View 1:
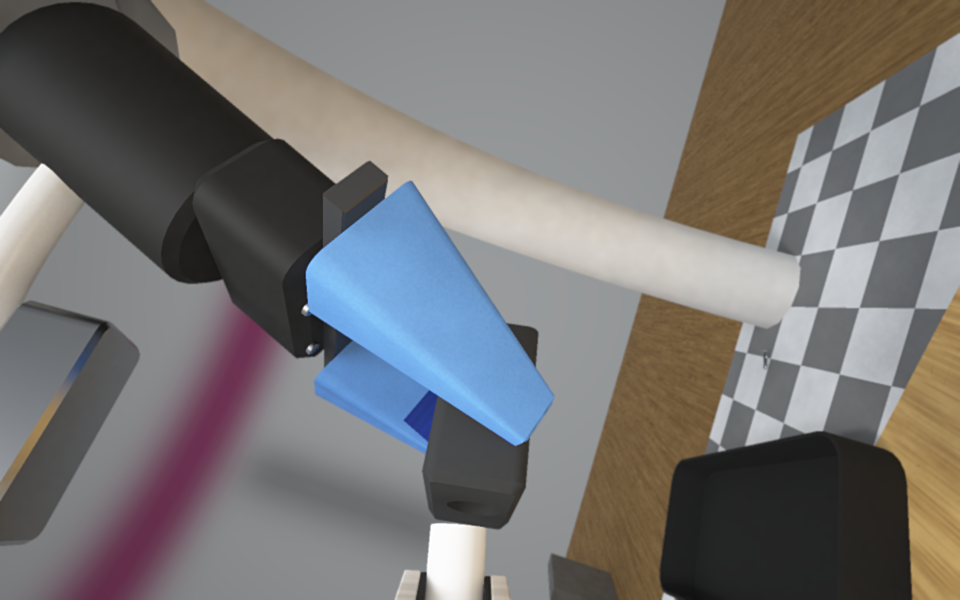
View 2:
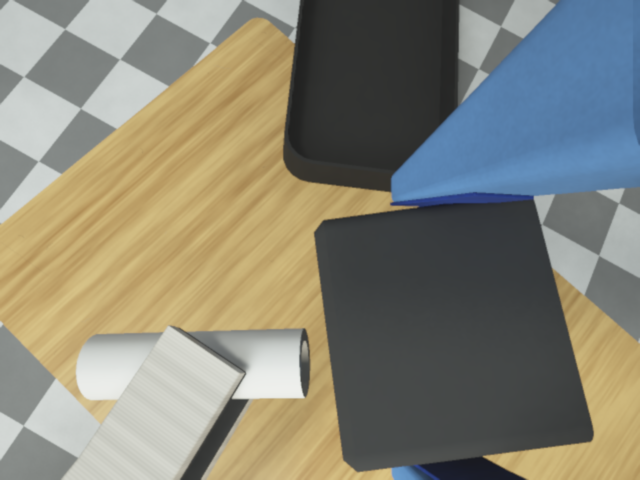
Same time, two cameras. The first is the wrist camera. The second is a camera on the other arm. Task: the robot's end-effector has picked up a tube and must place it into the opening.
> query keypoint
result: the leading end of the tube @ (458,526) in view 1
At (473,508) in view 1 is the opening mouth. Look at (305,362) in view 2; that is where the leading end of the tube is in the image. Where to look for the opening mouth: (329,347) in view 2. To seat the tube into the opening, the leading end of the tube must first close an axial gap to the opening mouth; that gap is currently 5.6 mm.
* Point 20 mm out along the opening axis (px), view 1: (461,591)
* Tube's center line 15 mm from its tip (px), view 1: (454,592)
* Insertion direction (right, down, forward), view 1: [0.14, -0.81, 0.58]
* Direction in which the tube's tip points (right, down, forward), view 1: [0.05, -0.87, 0.48]
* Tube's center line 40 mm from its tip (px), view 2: (132,365)
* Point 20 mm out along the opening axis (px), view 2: (241,358)
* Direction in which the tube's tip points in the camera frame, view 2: [0.99, -0.05, -0.13]
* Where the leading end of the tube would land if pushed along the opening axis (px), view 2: (330,359)
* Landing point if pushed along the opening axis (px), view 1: (462,504)
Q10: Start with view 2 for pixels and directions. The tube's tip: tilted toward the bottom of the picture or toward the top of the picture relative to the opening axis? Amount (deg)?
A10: Down, 6°
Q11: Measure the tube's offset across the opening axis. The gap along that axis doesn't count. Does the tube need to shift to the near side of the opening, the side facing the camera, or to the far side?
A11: far
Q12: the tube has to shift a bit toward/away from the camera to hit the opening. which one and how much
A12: away, 3.3 mm
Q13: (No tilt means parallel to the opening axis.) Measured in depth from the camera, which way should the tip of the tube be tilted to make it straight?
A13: Away from the camera
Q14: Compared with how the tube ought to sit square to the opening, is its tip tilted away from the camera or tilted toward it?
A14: Toward it
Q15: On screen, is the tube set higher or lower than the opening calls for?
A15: lower
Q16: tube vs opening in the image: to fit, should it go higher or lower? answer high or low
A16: high
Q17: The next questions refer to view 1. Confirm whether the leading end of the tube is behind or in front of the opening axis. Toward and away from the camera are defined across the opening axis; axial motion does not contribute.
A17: In front
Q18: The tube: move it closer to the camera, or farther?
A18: Farther
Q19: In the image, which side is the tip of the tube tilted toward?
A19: Left
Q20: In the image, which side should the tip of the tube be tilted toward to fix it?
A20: Right
